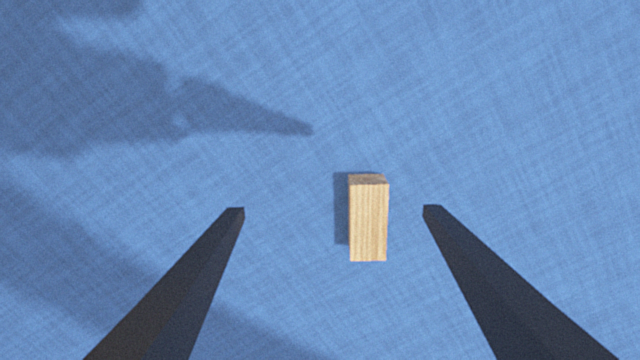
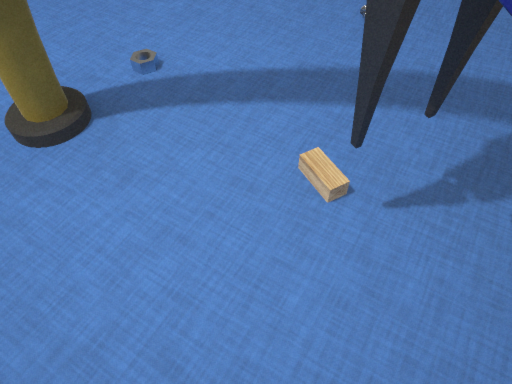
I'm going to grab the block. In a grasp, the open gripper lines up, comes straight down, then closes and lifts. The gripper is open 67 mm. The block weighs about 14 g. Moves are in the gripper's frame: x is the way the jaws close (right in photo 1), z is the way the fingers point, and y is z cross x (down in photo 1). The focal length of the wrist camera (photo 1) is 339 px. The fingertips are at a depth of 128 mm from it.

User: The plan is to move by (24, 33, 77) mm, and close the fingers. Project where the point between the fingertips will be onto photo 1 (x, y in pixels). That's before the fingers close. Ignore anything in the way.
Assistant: (368, 205)

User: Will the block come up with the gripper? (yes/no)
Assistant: yes

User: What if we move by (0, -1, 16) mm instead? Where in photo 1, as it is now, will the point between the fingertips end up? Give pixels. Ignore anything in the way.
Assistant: (332, 192)

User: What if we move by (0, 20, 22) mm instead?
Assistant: (332, 230)

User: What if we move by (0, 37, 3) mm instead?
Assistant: (333, 286)

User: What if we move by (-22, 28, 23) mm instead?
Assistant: (285, 245)
